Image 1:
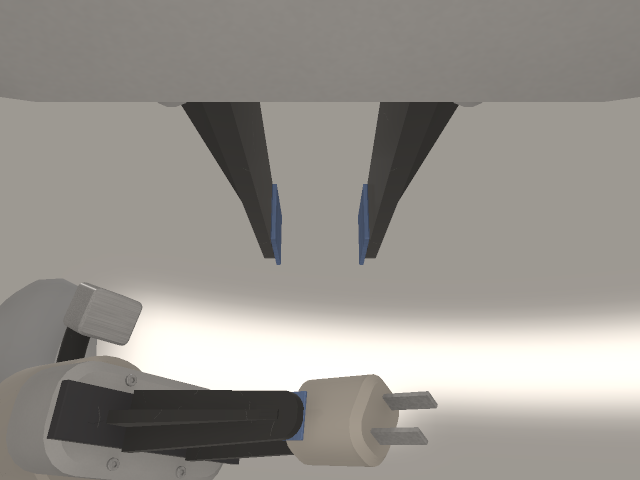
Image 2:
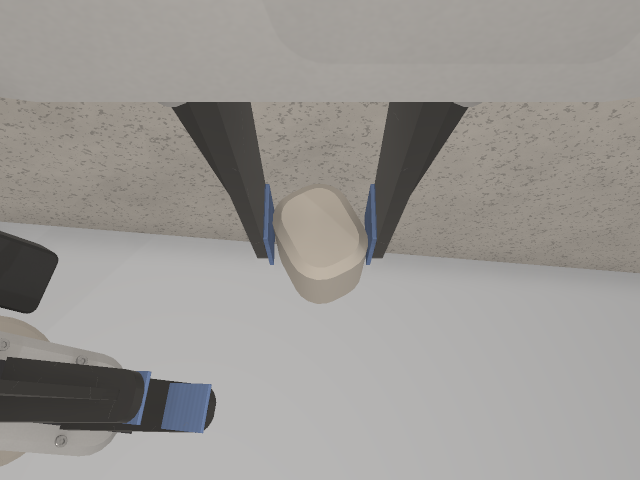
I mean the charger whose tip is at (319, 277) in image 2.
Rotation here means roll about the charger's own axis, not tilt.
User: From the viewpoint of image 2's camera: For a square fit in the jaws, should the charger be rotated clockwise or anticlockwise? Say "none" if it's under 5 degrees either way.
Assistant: Clockwise
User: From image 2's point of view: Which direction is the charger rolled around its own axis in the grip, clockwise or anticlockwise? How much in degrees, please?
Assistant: 28 degrees anticlockwise
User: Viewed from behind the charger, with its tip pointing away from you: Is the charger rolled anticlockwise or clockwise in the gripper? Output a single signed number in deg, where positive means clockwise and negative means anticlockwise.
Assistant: -28
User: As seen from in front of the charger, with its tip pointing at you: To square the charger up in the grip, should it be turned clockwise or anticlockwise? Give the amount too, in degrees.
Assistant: 28 degrees anticlockwise
